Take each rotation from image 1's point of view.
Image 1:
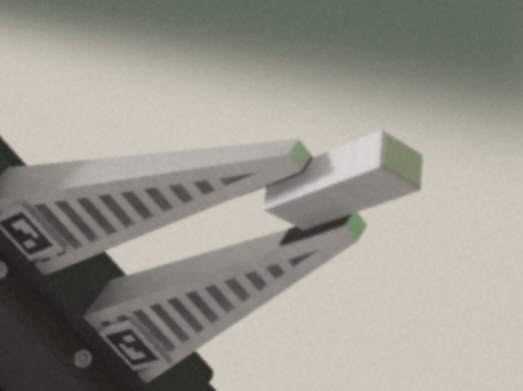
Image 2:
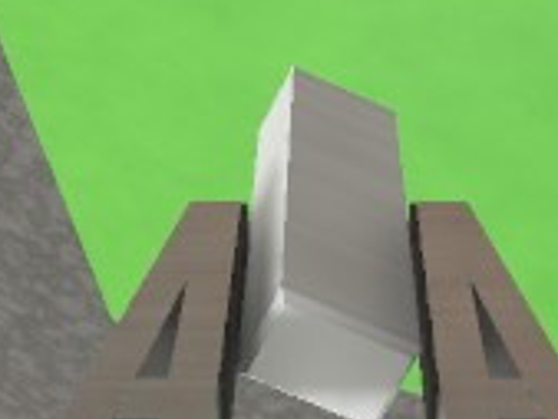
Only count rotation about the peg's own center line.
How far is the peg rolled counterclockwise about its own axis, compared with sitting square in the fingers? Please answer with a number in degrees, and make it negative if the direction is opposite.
26
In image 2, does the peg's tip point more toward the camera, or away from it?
away
